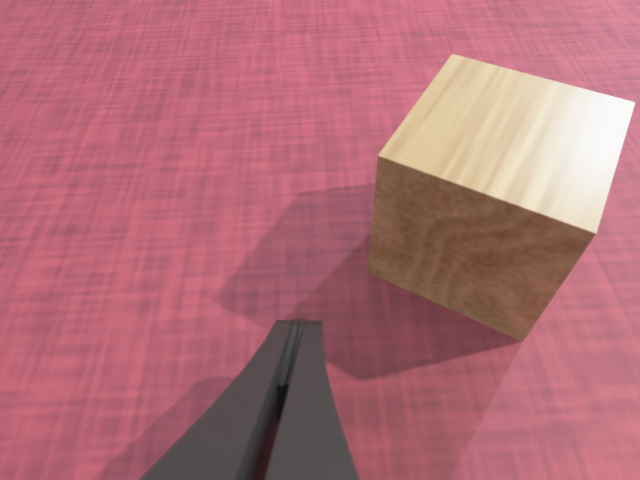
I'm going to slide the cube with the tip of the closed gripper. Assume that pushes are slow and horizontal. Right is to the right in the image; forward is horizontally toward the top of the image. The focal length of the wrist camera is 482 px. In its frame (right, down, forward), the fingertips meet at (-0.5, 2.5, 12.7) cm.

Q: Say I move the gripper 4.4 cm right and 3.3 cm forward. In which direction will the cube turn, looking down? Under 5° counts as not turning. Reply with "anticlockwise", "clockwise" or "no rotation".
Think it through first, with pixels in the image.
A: The push goes from (300, 333) to (447, 232).
In the image, it goes mostly right.
The center of mass is at (487, 196). Projected to the push's height, it's at (483, 207).
The push's line passes through the center of mass.
Pushing right, through the center of mass, slides it with almost no turn.
Answer: no rotation

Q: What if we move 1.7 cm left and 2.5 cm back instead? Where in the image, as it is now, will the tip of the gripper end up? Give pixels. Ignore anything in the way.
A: (225, 434)

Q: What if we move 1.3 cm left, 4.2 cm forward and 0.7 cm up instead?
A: (259, 198)
